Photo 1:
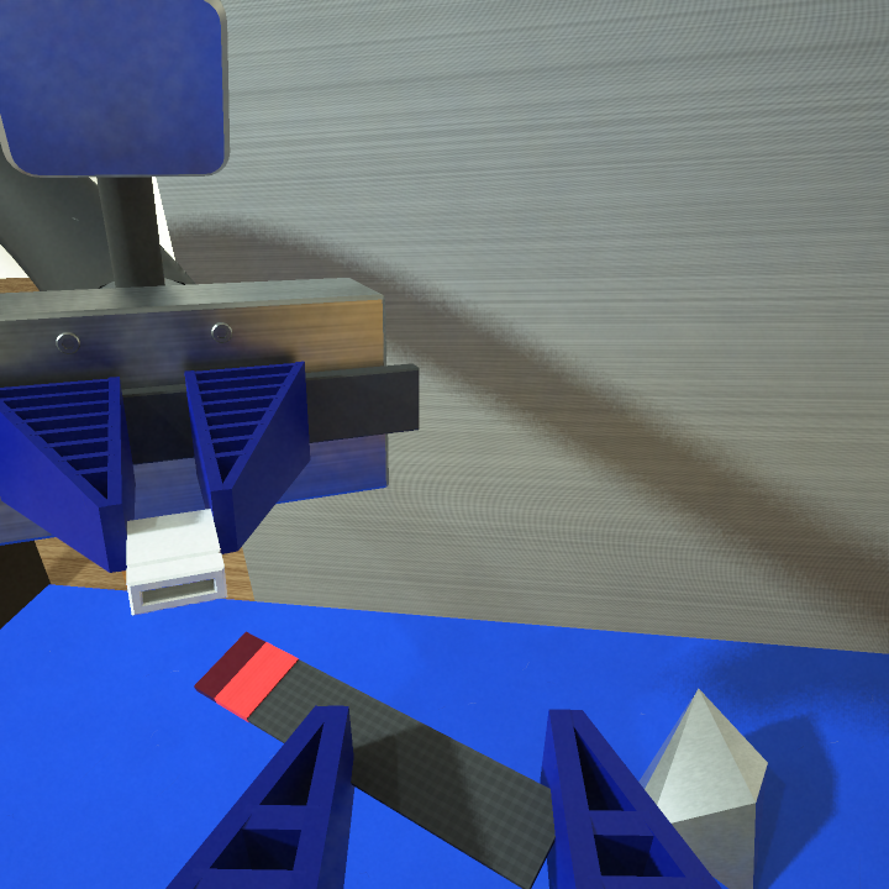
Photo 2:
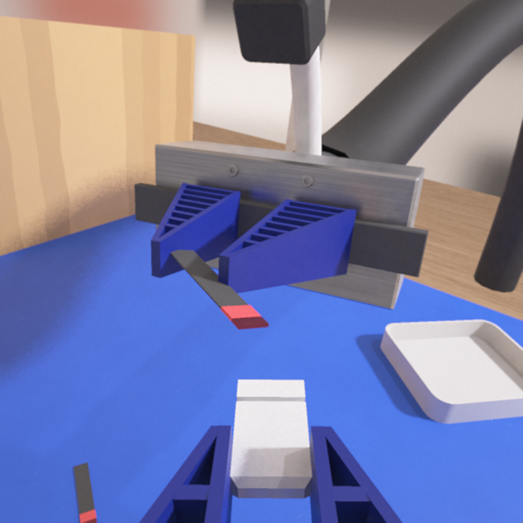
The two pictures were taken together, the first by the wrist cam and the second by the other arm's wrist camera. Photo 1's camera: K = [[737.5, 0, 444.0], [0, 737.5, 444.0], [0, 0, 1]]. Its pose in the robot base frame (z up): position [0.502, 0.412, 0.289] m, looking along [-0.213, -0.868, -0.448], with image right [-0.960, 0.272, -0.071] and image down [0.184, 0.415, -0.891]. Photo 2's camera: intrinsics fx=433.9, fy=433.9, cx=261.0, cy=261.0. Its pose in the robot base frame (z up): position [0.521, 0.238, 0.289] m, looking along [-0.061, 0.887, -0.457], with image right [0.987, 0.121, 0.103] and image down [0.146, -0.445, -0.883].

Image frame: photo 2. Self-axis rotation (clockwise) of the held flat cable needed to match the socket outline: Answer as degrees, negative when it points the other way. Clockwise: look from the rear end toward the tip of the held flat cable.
20
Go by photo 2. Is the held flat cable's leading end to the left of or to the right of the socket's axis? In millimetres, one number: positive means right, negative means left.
-4.3
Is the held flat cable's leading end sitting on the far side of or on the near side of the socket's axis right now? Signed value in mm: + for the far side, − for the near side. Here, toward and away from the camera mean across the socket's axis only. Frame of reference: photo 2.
-0.3
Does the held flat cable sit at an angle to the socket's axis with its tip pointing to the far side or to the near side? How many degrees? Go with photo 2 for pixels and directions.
Near side, 2 degrees
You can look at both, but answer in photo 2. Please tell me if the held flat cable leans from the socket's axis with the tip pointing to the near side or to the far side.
Near side
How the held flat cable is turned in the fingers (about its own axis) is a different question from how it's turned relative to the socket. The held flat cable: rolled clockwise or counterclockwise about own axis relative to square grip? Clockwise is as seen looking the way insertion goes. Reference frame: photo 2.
Counterclockwise
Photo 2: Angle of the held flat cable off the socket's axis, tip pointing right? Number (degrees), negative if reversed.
33
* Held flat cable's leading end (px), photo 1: [221, 660]
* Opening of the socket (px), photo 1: [178, 591]
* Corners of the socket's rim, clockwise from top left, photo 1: [141, 592], [213, 579], [214, 591], [143, 604]
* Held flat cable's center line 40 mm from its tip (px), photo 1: [476, 802]
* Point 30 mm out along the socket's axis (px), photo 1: [193, 718]
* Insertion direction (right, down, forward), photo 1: [-0.37, -0.33, 0.87]
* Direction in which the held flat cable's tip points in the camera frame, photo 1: [-0.82, -0.21, 0.53]
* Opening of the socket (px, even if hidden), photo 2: [270, 387]
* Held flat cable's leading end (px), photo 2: [254, 326]
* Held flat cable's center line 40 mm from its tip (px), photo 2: [190, 261]
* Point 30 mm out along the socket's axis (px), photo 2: [270, 305]
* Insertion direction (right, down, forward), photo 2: [-0.02, 0.52, -0.85]
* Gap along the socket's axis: 20.5 mm
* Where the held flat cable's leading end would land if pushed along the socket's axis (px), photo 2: [251, 386]
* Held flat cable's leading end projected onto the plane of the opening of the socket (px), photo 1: [207, 584]
